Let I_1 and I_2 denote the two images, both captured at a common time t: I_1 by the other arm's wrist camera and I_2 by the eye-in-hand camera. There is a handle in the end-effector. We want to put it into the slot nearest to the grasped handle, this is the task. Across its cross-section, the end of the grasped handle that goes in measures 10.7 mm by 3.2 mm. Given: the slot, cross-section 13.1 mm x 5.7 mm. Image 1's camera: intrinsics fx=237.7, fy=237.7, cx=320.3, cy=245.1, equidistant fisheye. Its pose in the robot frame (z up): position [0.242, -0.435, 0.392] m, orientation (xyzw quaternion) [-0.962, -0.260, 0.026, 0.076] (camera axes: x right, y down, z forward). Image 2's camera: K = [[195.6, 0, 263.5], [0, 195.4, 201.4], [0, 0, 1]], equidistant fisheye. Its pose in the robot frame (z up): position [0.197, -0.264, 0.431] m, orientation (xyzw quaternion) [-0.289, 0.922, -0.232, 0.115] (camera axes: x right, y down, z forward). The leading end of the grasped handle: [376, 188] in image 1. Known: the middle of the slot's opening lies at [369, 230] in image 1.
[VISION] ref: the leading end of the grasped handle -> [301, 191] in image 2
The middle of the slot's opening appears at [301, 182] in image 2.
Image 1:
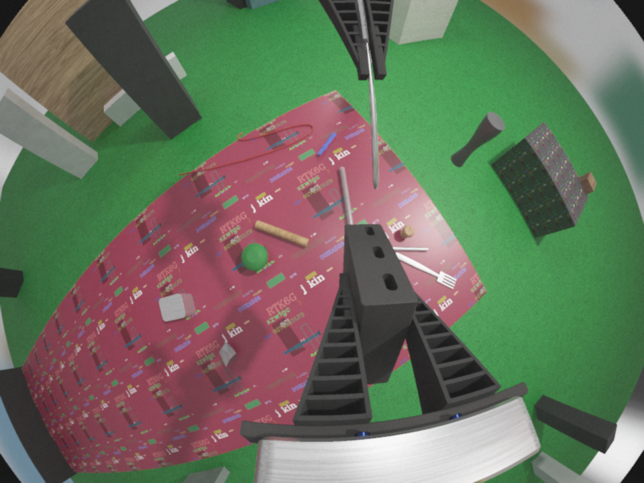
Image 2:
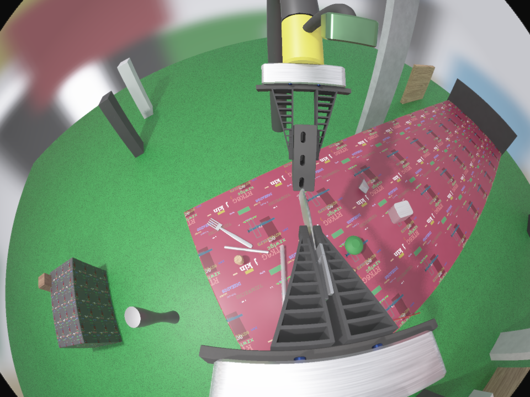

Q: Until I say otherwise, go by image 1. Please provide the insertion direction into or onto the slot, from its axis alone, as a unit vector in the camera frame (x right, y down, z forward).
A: [0.02, 0.87, 0.50]

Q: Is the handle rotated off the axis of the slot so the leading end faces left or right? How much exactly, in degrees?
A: right, 4.3°

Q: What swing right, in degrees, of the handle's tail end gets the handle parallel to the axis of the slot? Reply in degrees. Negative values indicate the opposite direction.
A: 4.3

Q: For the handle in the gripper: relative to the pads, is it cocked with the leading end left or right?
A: left

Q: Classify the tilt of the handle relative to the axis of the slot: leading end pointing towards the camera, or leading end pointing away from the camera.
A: towards

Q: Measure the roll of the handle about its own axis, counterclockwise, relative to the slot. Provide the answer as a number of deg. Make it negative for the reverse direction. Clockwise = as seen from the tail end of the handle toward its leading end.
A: -18.3

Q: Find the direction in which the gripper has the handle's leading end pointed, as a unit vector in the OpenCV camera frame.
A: [0.07, 0.92, 0.38]

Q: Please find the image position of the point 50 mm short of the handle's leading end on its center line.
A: [373, 108]

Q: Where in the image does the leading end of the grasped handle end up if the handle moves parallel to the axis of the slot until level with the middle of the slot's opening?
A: [372, 229]

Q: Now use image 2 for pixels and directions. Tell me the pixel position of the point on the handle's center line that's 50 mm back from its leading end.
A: [307, 217]

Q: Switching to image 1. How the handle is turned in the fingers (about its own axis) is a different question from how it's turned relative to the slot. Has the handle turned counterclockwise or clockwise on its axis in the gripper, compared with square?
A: clockwise

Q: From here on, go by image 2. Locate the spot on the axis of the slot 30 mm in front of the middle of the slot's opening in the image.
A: [303, 190]

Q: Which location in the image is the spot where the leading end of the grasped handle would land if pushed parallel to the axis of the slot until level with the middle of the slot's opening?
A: [299, 183]

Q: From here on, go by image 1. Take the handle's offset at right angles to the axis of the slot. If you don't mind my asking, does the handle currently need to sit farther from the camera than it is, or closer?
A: closer

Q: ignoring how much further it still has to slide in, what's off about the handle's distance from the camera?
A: it's too far

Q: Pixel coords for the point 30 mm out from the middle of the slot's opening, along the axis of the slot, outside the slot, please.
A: [372, 186]

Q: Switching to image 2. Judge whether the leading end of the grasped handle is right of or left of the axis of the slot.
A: left

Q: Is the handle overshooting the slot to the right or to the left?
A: left
